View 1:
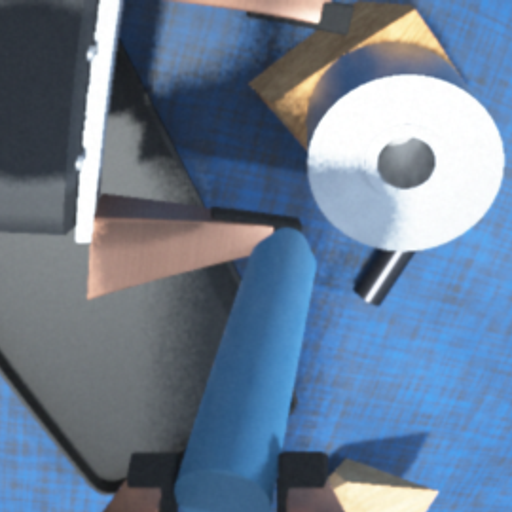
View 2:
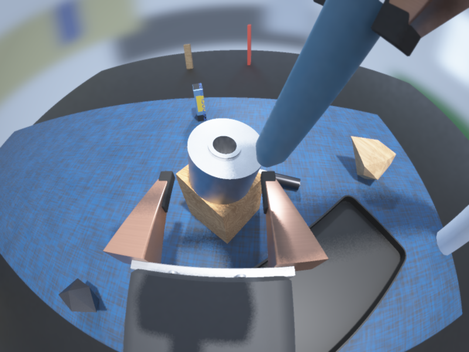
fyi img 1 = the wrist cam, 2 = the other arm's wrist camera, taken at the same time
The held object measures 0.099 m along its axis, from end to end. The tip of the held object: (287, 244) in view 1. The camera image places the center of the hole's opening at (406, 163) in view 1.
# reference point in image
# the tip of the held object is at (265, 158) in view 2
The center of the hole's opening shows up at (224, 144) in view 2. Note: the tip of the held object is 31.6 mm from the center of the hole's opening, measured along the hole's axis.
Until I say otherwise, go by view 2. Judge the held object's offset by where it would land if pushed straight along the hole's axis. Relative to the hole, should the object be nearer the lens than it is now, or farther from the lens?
Farther
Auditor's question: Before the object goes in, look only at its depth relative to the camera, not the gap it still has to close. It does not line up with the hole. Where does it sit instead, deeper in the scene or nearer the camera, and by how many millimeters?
Nearer the camera, 29 mm
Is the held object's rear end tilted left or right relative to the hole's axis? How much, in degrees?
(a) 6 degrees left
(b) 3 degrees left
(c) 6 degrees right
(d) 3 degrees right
d
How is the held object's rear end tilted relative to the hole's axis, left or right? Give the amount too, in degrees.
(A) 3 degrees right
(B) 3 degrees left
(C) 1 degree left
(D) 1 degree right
A
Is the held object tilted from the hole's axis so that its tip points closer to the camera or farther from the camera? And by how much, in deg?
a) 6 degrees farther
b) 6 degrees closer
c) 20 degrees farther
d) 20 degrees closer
a
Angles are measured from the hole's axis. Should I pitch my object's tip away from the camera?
No.
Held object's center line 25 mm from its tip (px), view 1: (275, 289)
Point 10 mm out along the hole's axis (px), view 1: (410, 175)
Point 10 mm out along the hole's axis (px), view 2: (226, 136)
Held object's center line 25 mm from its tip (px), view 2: (281, 134)
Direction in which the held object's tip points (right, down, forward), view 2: [-0.19, 0.42, 0.89]
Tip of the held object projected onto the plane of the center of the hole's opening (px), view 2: (252, 183)
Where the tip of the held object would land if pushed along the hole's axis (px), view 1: (289, 198)
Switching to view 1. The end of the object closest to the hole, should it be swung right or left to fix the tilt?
It should be swung left.
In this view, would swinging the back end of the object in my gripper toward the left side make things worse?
Yes
